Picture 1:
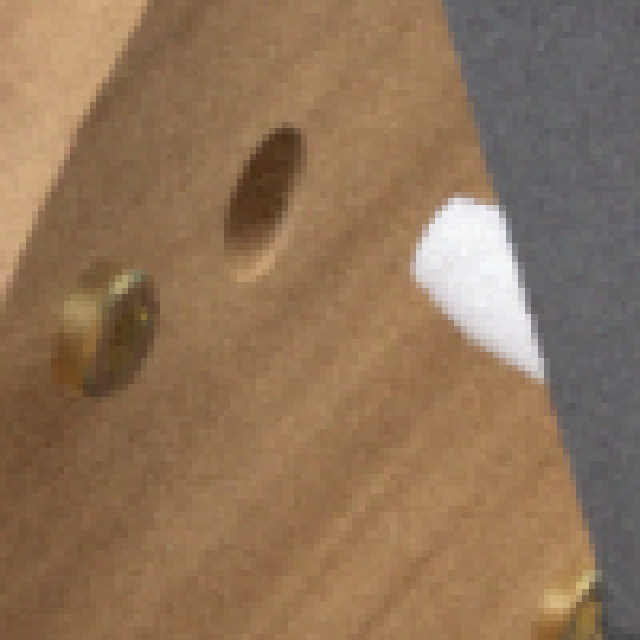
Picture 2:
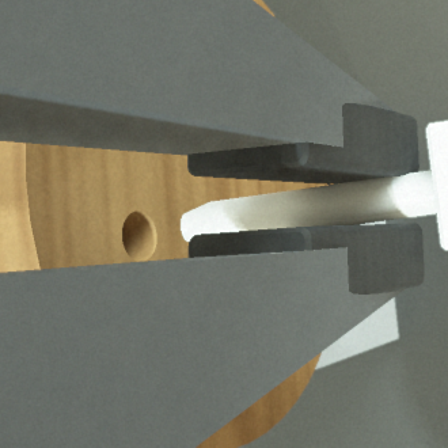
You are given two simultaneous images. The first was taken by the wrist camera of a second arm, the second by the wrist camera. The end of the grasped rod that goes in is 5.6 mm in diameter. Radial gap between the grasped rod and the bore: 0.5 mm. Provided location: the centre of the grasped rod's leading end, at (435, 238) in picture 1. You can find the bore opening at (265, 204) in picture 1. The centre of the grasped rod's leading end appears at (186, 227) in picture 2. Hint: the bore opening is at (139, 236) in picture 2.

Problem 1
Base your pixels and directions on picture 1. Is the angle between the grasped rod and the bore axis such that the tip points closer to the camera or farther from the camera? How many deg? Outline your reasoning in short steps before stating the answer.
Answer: If it were straight, the grasped rod would be seen about 67° from end-on
It's seen about 77° from end-on
Its back end leans 77 - 67 = 10° farther from the camera, so its tip points closer to the camera
=> closer, 10°
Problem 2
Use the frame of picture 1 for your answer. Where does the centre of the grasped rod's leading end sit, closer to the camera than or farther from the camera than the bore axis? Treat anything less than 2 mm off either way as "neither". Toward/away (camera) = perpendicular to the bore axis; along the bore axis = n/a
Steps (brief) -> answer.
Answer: Picture 1: tip at (435, 238), bore at (265, 204)
Picture 2: tip at (186, 227), bore at (139, 236)
Let g be the gap along the axis, d the offset away from picture 1's camera, and s the offset downward in picture 1
s ≈ -1.0 mm
In picture 1 it looks 6.9 mm out along the axis: 0.91 g + 0.42 d = 6.9
In picture 2 it looks -0.2 mm across the axis (down is positive): -0.68 d + 0.74 s = -0.2
Solving: g = 7.9 mm, d = -0.8 mm
=> neither
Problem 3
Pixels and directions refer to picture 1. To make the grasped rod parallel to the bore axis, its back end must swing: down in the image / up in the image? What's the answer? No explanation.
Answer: up
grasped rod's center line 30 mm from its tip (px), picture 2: (419, 193)
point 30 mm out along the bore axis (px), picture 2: (348, 203)
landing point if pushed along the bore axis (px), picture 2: (132, 236)
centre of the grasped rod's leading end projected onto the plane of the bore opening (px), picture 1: (265, 176)
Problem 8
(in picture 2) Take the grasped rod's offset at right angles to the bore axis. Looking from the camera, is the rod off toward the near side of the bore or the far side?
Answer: Near side
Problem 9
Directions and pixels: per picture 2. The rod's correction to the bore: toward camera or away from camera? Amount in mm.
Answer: Away from camera, 1.4 mm.
